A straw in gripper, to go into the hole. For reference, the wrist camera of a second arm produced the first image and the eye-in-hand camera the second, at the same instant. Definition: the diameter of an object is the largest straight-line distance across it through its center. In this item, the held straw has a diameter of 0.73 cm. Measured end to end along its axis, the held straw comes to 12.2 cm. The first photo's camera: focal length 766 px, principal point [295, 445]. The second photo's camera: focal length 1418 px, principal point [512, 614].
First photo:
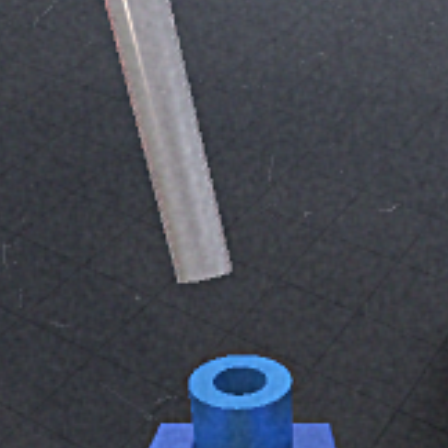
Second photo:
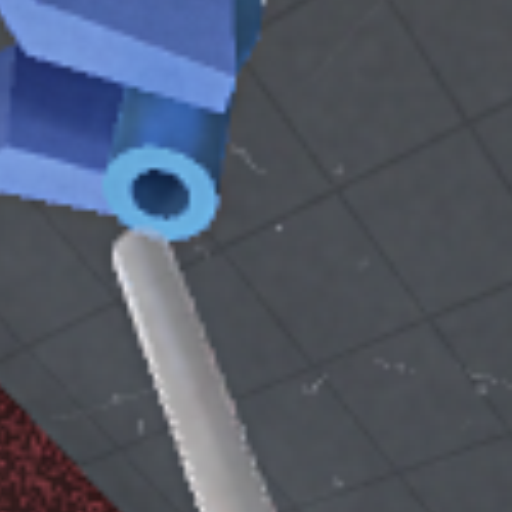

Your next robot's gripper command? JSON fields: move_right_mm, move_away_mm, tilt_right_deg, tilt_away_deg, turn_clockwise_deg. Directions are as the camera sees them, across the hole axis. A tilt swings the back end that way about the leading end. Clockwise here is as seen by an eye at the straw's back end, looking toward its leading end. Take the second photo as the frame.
{"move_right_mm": 0.9, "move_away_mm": 3.9, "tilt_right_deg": -17, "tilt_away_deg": 11, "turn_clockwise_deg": 0}
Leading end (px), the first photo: [205, 276]
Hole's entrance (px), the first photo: [240, 380]
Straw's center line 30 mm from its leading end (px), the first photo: [143, 24]
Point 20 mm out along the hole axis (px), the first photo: [233, 249]
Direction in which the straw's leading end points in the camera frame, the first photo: [0.20, 0.92, 0.34]
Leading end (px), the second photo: [141, 253]
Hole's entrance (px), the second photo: [160, 194]
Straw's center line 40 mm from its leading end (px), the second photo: [218, 459]
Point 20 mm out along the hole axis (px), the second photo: [141, 294]
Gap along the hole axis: 16.9 mm
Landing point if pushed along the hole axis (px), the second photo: [158, 169]
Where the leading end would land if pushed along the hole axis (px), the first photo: [213, 385]

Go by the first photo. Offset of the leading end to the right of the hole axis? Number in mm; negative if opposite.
-3.9
